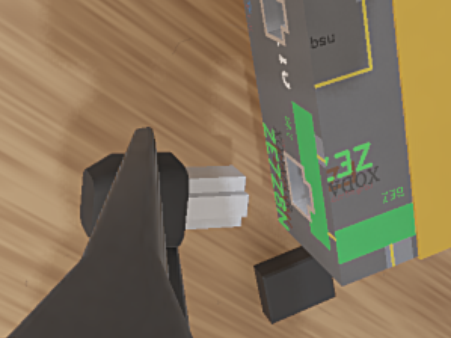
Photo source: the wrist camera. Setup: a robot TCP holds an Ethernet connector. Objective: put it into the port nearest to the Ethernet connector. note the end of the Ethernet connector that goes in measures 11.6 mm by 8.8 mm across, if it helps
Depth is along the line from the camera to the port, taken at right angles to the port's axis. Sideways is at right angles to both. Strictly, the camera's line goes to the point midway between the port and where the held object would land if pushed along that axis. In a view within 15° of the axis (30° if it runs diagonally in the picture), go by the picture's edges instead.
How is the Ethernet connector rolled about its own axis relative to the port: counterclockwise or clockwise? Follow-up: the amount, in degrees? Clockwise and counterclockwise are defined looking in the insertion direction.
counterclockwise, 3°
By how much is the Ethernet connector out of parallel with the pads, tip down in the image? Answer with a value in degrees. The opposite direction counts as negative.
17
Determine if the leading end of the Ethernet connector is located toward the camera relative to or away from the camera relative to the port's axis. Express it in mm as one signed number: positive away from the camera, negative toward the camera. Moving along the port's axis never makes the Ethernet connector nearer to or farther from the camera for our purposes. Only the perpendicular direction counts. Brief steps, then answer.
Tip at (237, 195), port at (297, 186)
Gap along the axis ≈ 11.9 mm
Pushed straight in, it lands at (284, 178)
Its miss has a component of 9.4 px away from the camera
Scale that way ≈ 1.6 px/mm
Offset = 9.4 / 1.6 = 5.9 mm
Answer: 5.9
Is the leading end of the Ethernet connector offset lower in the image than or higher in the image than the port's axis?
higher
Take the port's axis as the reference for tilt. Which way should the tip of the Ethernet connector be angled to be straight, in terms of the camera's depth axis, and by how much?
Toward the camera, 10°
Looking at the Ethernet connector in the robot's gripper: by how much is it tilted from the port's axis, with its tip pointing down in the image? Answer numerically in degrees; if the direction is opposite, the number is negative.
14
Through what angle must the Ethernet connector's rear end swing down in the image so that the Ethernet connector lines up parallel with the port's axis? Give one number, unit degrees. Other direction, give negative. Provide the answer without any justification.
14
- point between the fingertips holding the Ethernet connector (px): (156, 186)
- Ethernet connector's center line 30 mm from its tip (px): (110, 201)
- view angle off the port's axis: 69°
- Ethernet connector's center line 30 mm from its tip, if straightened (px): (112, 239)
